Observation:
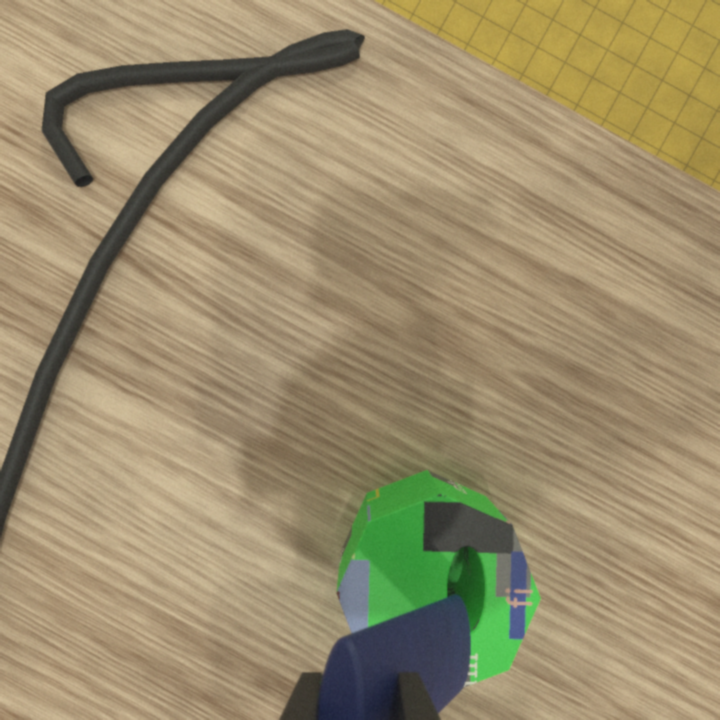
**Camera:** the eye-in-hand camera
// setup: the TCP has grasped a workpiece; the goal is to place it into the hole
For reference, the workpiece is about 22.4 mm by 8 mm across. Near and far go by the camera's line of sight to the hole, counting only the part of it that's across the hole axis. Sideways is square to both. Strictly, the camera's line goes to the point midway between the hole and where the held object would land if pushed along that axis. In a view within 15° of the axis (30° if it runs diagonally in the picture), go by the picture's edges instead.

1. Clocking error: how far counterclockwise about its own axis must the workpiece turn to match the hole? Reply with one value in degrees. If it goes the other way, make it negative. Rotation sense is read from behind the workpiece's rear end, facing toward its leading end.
-2

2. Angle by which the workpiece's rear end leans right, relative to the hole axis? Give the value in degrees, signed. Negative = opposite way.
-18

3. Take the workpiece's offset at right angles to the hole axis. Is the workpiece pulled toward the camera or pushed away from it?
pushed

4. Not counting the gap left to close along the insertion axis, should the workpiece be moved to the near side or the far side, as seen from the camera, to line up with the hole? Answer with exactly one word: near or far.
near

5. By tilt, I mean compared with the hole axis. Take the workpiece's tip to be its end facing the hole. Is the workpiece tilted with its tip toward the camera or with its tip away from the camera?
It's tilted 28° with its tip away from the camera.

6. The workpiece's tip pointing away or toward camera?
away

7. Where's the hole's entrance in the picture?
x=466, y=591

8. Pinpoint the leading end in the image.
x=456, y=642

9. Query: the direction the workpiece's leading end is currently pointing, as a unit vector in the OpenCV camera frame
[0.45, 0.30, 0.84]

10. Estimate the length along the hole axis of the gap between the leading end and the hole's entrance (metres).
0.0168

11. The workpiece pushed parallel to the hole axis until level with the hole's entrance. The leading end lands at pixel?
x=444, y=608

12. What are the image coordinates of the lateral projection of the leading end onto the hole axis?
x=480, y=622
